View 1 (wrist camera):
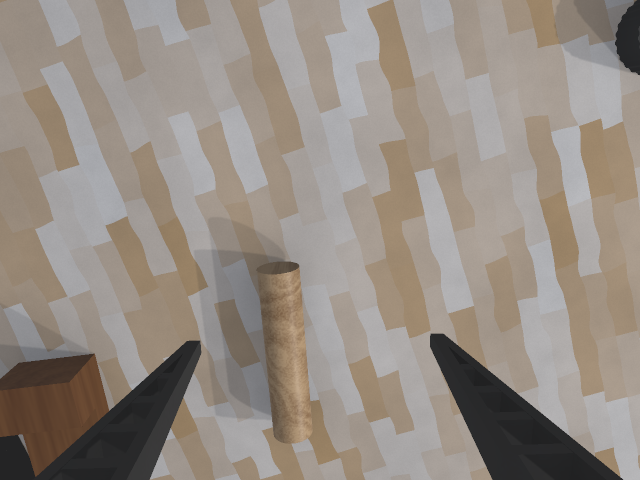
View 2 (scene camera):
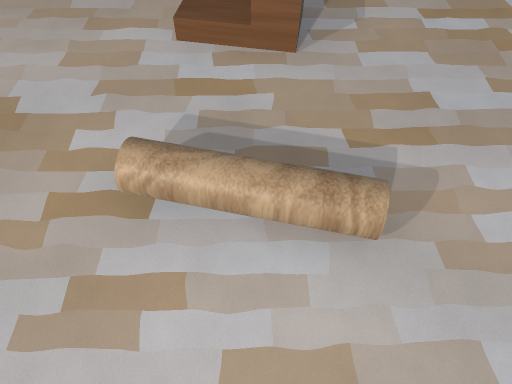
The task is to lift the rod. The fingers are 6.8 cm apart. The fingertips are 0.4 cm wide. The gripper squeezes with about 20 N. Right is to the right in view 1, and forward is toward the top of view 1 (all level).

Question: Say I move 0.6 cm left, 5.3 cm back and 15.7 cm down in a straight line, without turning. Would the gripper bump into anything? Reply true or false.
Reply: false
